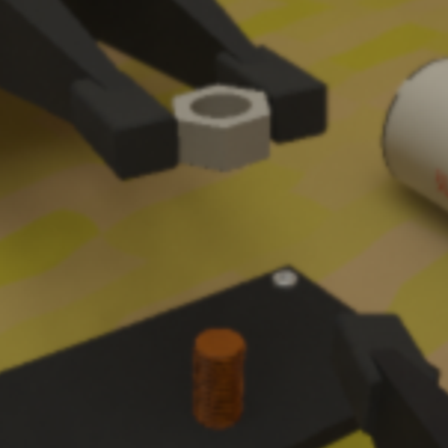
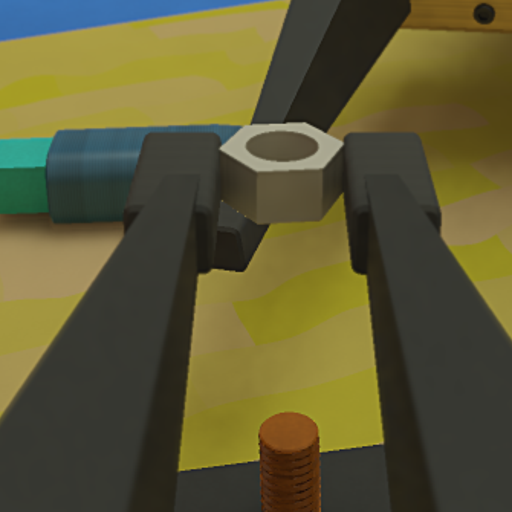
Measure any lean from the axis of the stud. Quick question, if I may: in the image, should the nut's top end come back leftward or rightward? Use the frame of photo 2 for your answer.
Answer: It should come back 2° leftward.

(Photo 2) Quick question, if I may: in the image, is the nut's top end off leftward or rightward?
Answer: It is off 2° rightward.
